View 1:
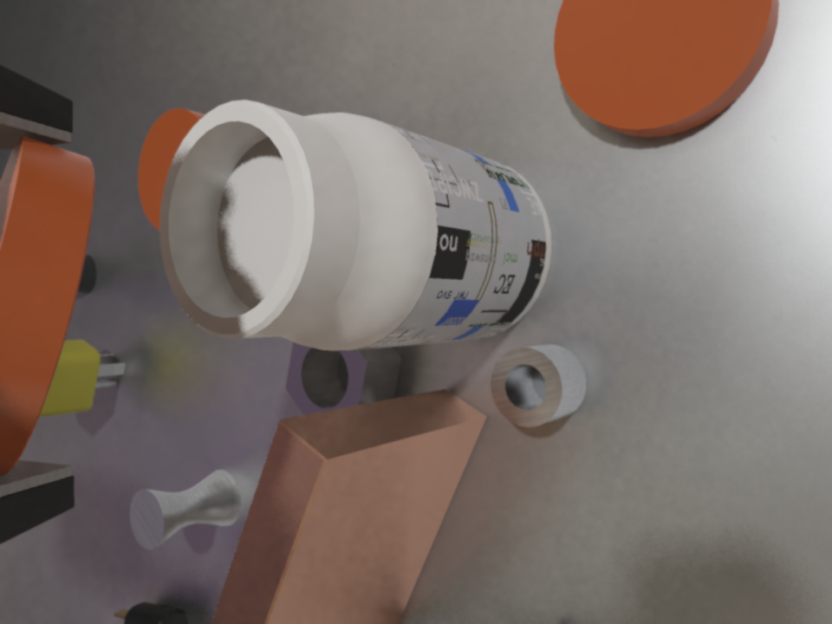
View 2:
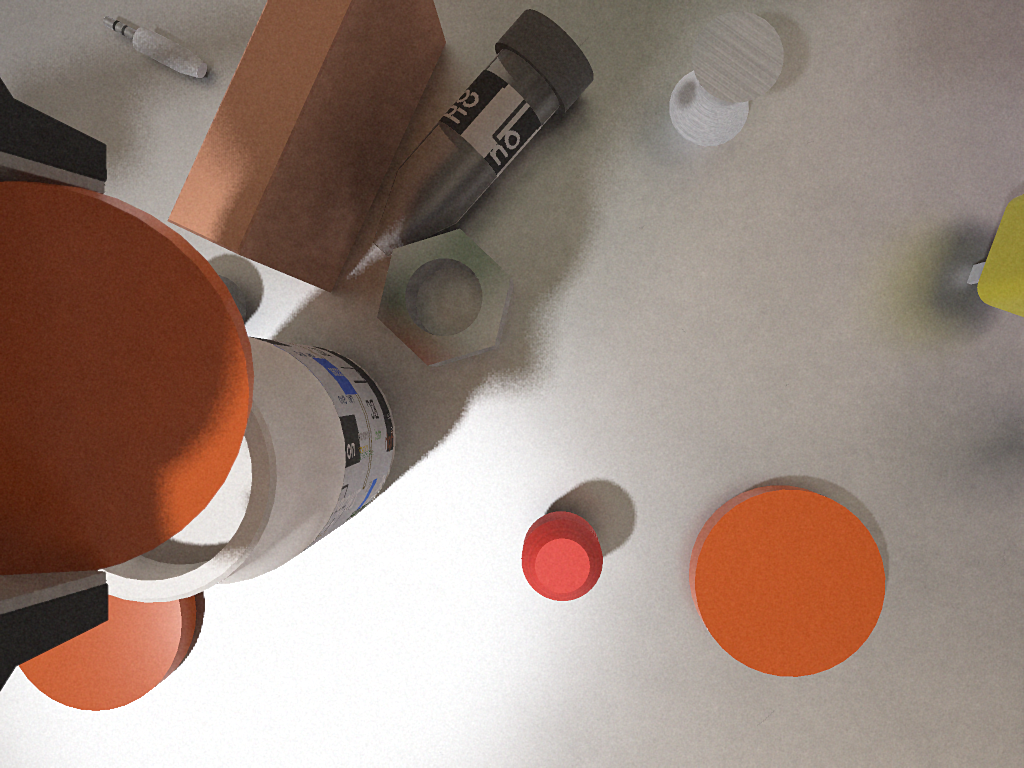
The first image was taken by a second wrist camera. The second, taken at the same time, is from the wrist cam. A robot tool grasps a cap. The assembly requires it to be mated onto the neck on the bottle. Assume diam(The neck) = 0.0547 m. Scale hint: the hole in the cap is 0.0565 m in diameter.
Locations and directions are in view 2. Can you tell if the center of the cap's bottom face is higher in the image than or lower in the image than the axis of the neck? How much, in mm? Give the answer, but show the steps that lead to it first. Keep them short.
Leading end at [58, 374], neck at [147, 474]
Gap along the axis ≈ 37.9 mm
Pushed straight on, it lands at [171, 376]
Its miss has a component of 94.8 px up in the image
Scale that way ≈ 4.75 px/mm
Offset = 94.8 / 4.75 = 20.0 mm
=> higher, 20.0 mm
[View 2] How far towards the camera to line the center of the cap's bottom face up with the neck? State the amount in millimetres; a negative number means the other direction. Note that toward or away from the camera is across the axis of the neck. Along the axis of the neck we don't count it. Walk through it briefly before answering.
View 2: leading end at [58, 374], neck at [147, 474]
View 1: leading end at [42, 311], neck at [225, 220]
Let g be the gap along the axis, d the offset away from view 2's camera, and s the offset downward in view 2
s ≈ -20.0 mm
In view 2 it looks 9.5 mm out along the axis: 0.47 g + 0.87 d + 0.1 s = 9.5
In view 1 it looks 31.3 mm out along the axis: 0.79 g - 0.59 d + 0.16 s = 31.3
Solving: g = 38.2 mm, d = -7.4 mm
=> -7.4
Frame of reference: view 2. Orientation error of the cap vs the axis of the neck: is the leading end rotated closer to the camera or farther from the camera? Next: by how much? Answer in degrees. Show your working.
Leading end at [58, 374]
10 mm back along its center line: [37, 389]
If it were straight, that would be at [16, 374]
The difference has a component of 16.5 px closer to the camera
At about 6.49 px/mm, that's 16.5 / 6.49 = 2.5 mm
Its back end leans asin(2.5 / 10) = 14° that way, so its leading end points farther from the camera
=> farther, 14°
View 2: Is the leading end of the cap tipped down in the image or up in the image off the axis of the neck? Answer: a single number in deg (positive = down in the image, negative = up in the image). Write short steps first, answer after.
Leading end at [58, 374]
10 mm back along its center line: [37, 389]
If it were straight, that would be at [16, 374]
The difference has a component of 17.5 px down in the image
At about 6.69 px/mm, that's 17.5 / 6.69 = 2.6 mm
Its back end leans asin(2.6 / 10) = 15° that way, so its leading end points up in the image
=> -15
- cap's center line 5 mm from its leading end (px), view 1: [12, 305]
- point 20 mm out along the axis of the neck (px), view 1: [145, 210]
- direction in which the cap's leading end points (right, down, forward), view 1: [0.78, 0.23, 0.59]
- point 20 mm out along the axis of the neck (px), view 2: [92, 487]
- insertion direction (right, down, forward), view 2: [0.05, -0.01, 1.00]
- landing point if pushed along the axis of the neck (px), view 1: [211, 310]
